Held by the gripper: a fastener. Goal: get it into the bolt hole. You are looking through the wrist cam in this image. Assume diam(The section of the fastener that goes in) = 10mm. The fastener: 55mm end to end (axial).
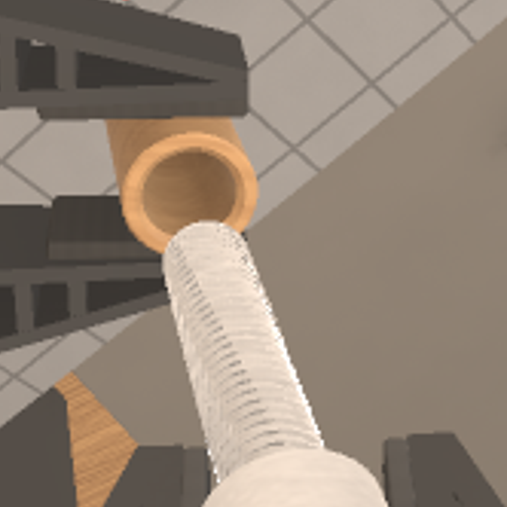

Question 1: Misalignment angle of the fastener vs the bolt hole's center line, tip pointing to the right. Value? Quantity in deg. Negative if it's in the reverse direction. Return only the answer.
0

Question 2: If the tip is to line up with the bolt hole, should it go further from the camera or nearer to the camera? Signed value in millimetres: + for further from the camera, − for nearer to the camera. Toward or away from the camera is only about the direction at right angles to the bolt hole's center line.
-2
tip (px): (204, 258)
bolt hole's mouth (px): (190, 198)
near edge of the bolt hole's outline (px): (177, 156)
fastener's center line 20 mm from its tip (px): (235, 353)
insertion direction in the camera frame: [-0.17, -0.36, 0.92]
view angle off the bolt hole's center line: 27°
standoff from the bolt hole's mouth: 11 mm
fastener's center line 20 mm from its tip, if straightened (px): (235, 353)
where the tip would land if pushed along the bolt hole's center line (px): (191, 214)
